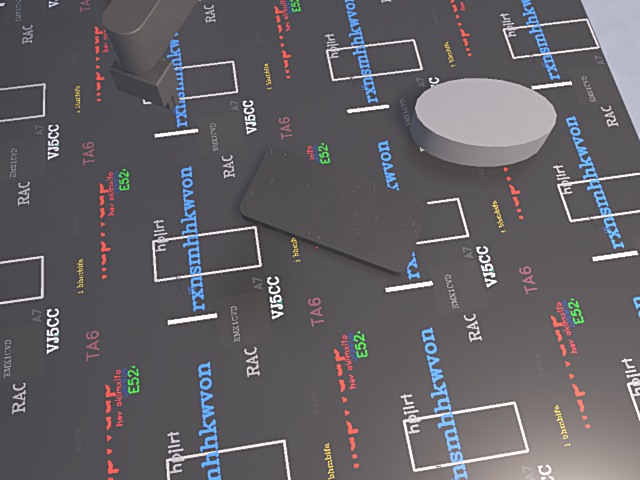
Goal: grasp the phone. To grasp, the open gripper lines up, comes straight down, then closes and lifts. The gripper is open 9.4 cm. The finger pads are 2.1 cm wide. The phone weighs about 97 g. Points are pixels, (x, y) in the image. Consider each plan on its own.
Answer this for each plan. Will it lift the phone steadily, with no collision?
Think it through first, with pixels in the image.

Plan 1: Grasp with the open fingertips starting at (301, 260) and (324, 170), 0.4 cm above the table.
Way in: a finger hits the phone at (314, 161).
Answer: No.

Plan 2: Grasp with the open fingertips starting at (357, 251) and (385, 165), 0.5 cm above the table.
Way in: a finger hits the phone at (343, 252).
Answer: No.

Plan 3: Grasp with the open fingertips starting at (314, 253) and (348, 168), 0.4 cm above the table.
Way in: clear.
The fingers overlap it by 0.5 cm from their tips.
Width at the pads: 7.8 cm
Once gripped, the pads press on it head-on.
Weight: about 97 g
Center of mass: (334, 209), 0.2 cm horizontally from the middle of where it's gripped
The pads can hold that.
Answer: Yes.

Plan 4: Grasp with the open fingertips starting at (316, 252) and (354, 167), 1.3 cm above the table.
Way in: clear.
Between the pads: nothing. They close 0.3 cm short of it.
Answer: No.

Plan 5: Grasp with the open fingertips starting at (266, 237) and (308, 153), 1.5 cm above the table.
Way in: clear.
Between the pads: nothing. They close 0.5 cm short of it.
Answer: No.
